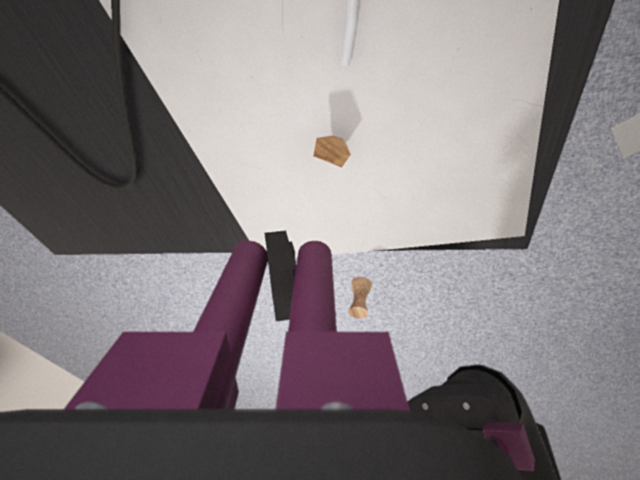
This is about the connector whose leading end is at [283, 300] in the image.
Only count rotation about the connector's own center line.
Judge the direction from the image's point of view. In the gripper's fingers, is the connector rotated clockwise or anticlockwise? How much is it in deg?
anticlockwise, 13°
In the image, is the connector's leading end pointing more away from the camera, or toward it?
away
